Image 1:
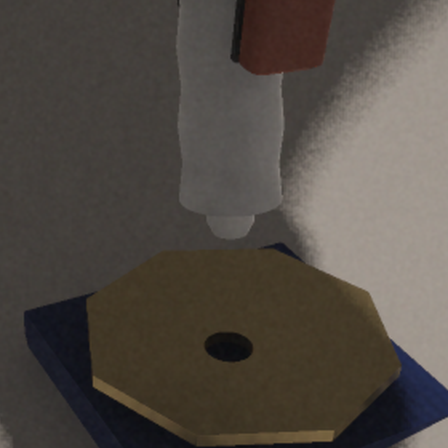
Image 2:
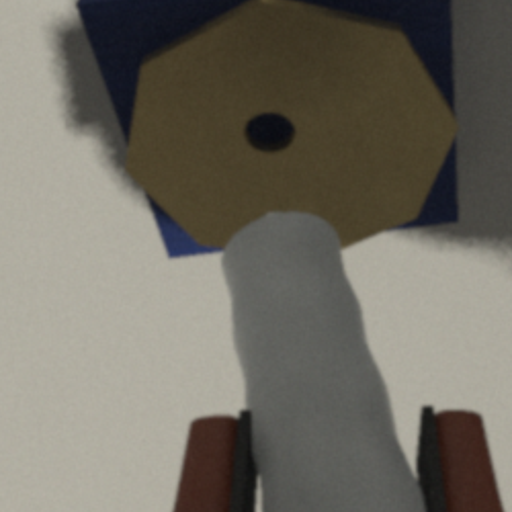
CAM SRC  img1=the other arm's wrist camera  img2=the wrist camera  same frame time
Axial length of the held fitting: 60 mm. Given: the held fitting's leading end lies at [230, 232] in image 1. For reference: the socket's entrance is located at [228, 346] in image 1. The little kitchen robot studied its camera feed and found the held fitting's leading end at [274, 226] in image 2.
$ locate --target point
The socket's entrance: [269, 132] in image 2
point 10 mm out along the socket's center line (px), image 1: [233, 299]
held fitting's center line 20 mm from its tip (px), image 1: [230, 110]
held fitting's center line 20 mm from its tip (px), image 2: [301, 341]
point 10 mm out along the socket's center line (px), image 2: [268, 172]
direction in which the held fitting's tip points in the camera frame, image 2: [-0.24, -0.58, 0.78]
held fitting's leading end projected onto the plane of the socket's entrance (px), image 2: [275, 126]
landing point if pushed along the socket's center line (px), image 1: [219, 344]

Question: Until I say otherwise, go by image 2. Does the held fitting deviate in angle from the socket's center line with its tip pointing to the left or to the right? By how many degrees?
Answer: 10° left

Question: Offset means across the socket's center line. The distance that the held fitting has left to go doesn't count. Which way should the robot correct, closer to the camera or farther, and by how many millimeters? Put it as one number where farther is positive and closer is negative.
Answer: +1.3 mm

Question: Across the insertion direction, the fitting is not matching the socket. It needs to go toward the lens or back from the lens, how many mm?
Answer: Back from the lens, 1.3 mm.

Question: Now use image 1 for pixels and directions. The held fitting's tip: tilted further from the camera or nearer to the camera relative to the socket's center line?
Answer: nearer

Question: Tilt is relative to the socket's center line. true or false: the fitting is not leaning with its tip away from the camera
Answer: true

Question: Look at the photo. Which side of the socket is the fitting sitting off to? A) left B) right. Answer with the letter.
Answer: A

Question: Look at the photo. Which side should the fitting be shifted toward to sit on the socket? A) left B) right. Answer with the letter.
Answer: B
